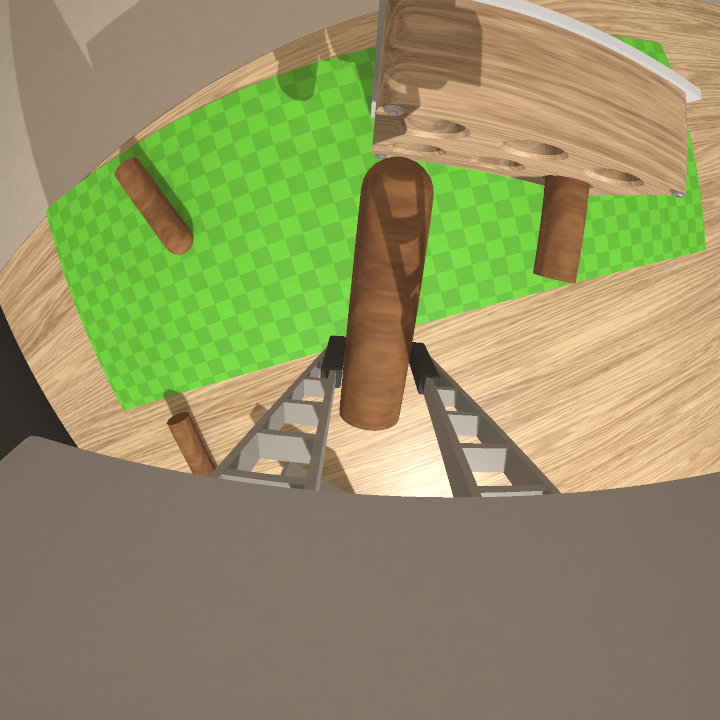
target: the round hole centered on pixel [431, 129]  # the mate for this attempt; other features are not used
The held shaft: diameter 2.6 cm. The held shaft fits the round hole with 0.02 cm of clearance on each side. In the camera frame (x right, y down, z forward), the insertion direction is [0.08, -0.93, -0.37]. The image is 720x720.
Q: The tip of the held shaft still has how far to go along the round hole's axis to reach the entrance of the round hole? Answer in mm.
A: 15.9 mm
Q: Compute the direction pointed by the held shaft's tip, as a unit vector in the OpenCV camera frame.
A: [0.10, -0.91, -0.39]
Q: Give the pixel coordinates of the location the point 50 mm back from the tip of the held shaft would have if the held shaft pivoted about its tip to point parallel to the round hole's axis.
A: (388, 291)
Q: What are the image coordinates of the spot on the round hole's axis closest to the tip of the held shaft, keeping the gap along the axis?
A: (428, 166)
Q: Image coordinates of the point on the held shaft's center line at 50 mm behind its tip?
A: (385, 290)
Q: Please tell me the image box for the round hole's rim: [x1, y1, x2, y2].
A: [398, 119, 465, 137]
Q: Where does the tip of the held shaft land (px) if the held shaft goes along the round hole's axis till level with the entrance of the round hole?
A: (404, 117)
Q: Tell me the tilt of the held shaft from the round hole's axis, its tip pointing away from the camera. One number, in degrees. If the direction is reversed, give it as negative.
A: -1
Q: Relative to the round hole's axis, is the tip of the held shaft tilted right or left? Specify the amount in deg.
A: right, 1°
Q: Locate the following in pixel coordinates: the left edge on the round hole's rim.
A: (398, 125)
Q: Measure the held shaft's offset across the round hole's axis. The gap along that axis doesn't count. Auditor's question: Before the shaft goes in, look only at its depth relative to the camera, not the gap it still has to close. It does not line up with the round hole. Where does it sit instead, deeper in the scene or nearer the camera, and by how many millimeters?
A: Nearer the camera, 12.6 mm
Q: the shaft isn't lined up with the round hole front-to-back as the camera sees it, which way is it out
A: forward, toward the camera
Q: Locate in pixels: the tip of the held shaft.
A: (401, 157)
